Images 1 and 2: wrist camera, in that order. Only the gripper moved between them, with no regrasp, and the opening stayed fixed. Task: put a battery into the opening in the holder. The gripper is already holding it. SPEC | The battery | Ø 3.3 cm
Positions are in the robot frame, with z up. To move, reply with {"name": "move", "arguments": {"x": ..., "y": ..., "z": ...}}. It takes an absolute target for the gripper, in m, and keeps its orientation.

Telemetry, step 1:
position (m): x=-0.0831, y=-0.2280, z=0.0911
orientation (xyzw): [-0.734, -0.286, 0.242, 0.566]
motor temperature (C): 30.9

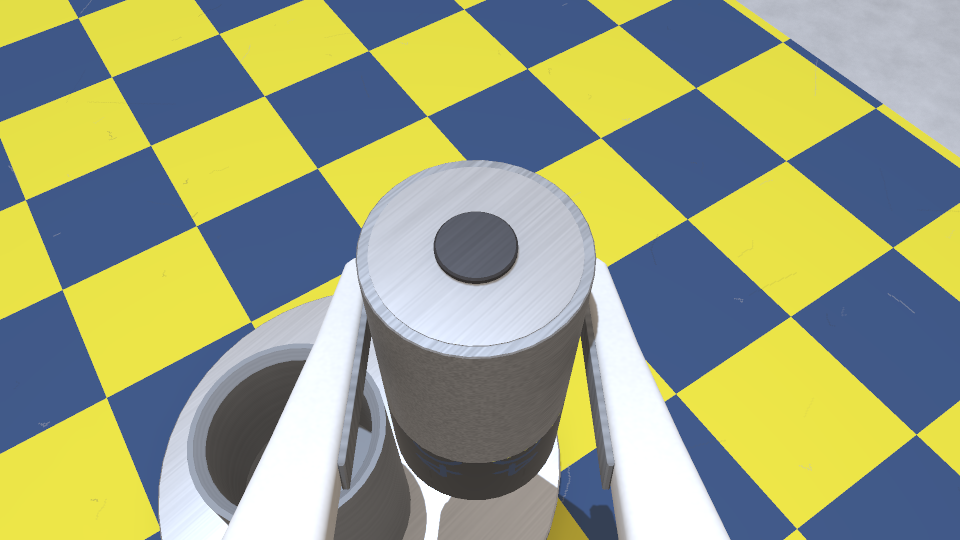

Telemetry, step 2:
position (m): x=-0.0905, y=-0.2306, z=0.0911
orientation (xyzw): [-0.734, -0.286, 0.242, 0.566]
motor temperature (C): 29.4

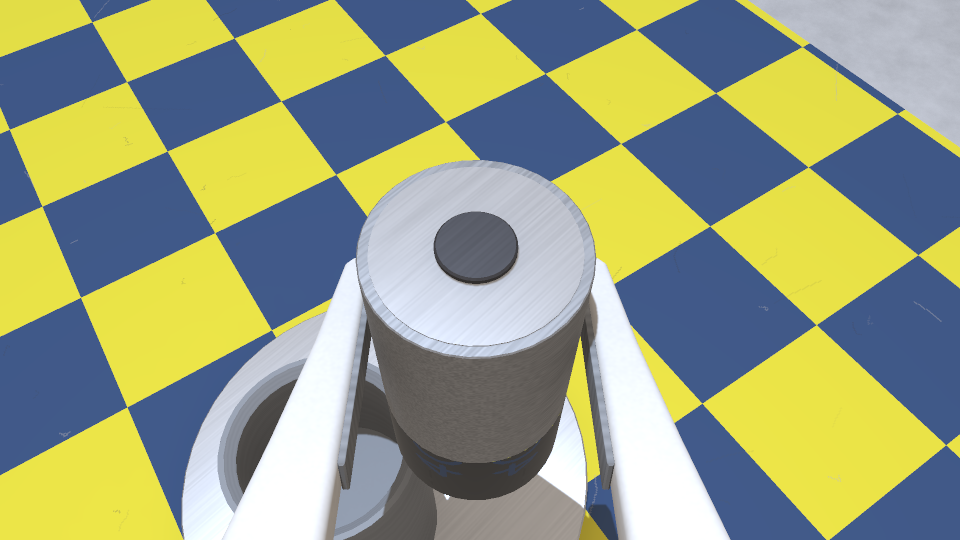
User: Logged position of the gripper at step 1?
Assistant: x=-0.0831, y=-0.2280, z=0.0911
